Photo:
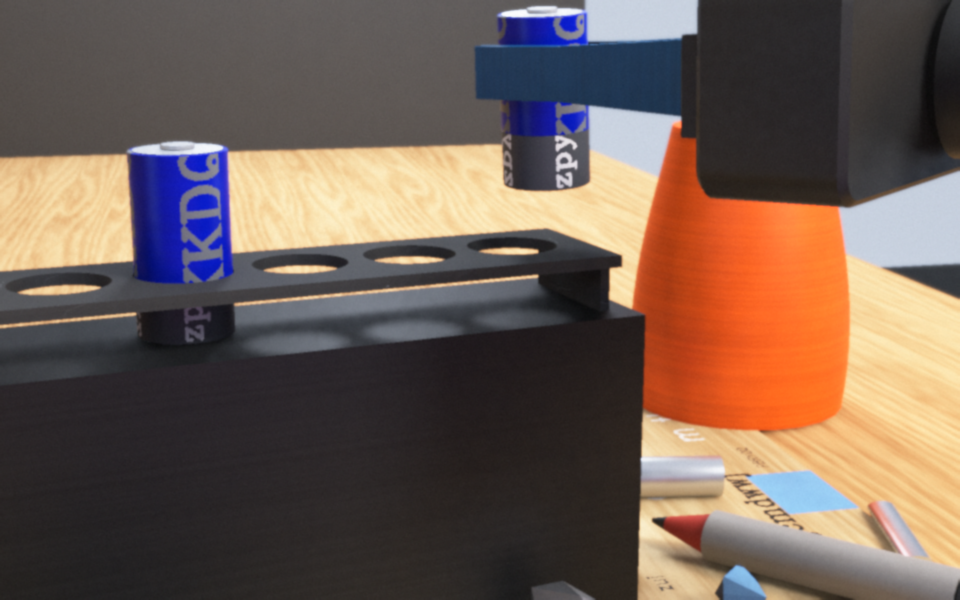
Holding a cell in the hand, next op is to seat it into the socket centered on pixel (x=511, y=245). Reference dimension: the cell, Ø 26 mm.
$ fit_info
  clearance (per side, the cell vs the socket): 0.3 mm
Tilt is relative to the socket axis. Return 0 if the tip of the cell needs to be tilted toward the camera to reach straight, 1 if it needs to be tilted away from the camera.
0
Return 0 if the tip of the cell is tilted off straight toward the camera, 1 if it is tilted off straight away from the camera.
1
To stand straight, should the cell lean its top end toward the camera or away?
away
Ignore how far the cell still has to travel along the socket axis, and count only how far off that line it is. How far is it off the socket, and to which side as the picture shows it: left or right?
10.2 mm to the right
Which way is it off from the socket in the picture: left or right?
Right
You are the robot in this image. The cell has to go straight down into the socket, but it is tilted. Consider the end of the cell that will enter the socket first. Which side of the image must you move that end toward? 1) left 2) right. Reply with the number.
1
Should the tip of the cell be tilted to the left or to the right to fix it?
The tip should be tilted to the left.
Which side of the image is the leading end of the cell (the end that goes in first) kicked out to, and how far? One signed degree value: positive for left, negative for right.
-2°
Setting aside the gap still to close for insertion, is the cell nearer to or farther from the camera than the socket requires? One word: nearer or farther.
farther
